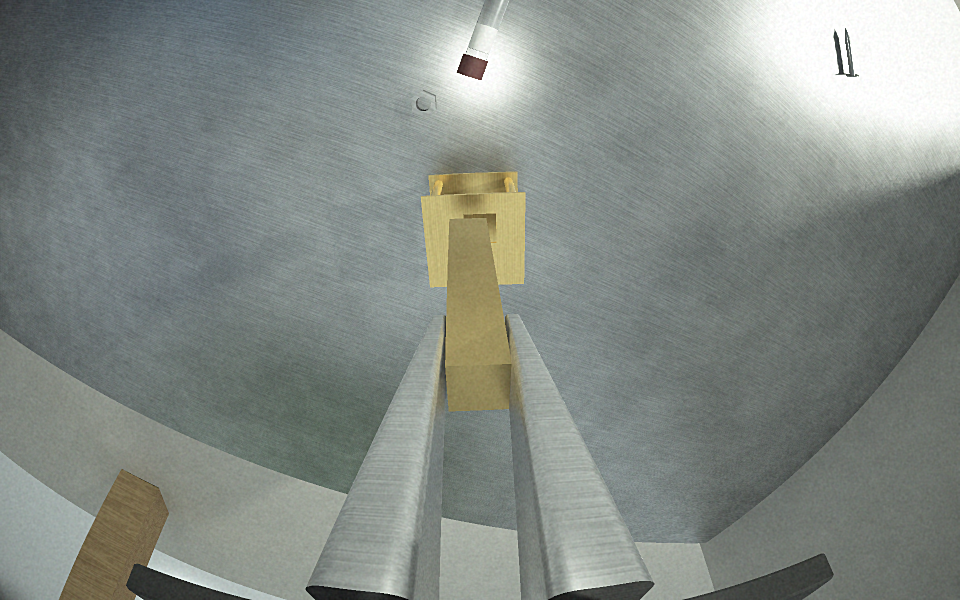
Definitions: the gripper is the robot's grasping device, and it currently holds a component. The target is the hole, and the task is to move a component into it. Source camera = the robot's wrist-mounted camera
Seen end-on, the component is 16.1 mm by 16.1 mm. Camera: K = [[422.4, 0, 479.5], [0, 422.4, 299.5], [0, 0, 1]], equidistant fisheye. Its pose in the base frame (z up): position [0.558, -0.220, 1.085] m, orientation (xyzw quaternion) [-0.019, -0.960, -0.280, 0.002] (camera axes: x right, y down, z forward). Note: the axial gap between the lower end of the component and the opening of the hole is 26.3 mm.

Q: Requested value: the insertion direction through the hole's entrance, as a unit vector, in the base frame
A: [0.00, 0.00, -1.00]

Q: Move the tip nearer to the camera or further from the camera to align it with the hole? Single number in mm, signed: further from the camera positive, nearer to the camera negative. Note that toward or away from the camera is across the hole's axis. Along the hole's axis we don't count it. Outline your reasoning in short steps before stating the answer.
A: Tip at (468, 235), hole at (480, 229)
Gap along the axis ≈ 26.3 mm
Pushed straight in, it lands at (468, 214)
Its miss has a component of 14.9 px nearer to the camera
Scale that way ≈ 1.83 px/mm
Offset = 14.9 / 1.83 = 8.1 mm
Final answer: 8.1

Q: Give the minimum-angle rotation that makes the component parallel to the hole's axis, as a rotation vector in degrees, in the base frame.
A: [0, 2, 0]

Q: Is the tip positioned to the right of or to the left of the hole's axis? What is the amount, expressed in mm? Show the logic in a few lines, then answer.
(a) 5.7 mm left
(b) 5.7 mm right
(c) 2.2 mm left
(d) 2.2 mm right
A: Tip at (468, 235), hole at (480, 229)
Gap along the axis ≈ 26.3 mm
Pushed straight in, it lands at (468, 214)
Its miss has a component of 11.4 px to the left
Scale that way ≈ 1.99 px/mm
Offset = 11.4 / 1.99 = 5.7 mm
Final answer: a

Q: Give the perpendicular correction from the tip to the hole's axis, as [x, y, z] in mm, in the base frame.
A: [-5.5, 8.3, 0.0]

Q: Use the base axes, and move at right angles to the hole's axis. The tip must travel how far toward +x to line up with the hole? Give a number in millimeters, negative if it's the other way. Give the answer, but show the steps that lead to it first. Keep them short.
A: Move to the right ≈ 5.7 mm, along [-1.00, 0.03, 0.00]
Move further from the camera ≈ 8.2 mm, along [0.03, 1.00, 0.00]
x: 5.7 × -1.0 + 8.2 × 0.03 = -5.5 mm
Final answer: -5.5
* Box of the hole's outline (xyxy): [463, 213, 496, 244]
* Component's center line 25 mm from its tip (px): (469, 260)
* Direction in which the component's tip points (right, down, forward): [-0.05, -0.54, 0.84]
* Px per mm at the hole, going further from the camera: 1.8
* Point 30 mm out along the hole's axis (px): (481, 255)
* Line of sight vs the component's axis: 24°
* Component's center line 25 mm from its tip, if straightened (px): (467, 260)
